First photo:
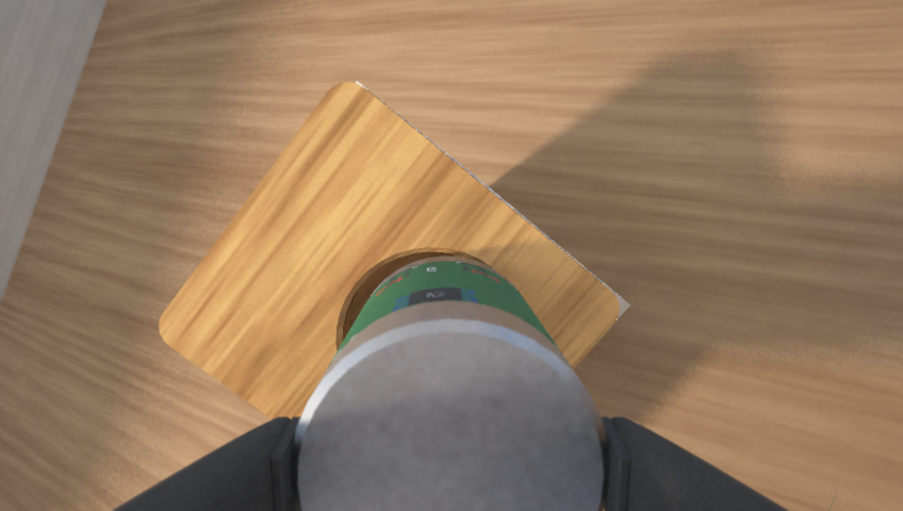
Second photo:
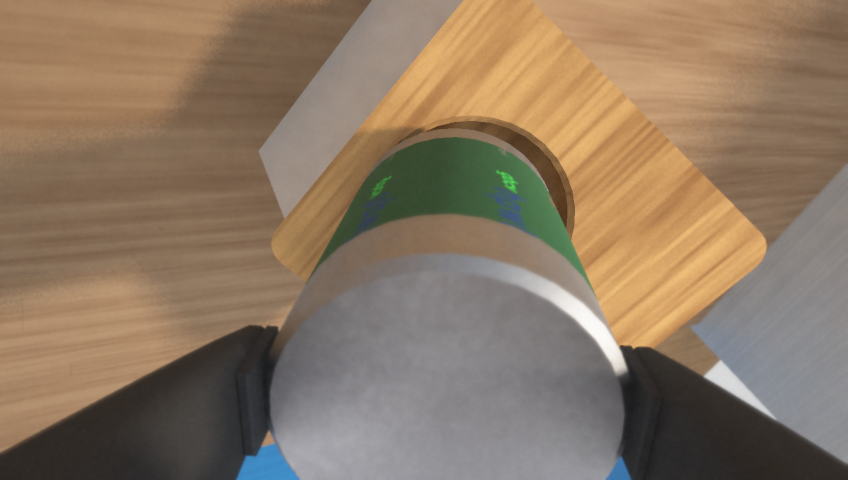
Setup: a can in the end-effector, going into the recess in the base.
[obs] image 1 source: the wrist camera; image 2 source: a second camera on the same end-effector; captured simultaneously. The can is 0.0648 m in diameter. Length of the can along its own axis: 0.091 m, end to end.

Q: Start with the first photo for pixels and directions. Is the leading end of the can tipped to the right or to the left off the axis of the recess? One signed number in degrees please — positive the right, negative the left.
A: -0.7
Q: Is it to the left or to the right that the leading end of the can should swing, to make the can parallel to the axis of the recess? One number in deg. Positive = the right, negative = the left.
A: 0.7
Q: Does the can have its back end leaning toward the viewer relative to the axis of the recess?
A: Yes
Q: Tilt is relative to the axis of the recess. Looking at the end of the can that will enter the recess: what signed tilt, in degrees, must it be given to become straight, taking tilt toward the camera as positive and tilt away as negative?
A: 2.8°
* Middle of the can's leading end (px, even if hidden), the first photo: [446, 344]
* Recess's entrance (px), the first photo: [432, 342]
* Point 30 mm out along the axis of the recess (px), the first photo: [429, 374]
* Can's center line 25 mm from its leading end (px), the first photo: [447, 367]
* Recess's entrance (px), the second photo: [468, 222]
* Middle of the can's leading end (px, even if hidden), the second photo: [452, 224]
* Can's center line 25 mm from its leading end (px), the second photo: [451, 258]
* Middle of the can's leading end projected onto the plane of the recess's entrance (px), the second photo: [452, 221]
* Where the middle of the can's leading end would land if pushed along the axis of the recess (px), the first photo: [446, 341]
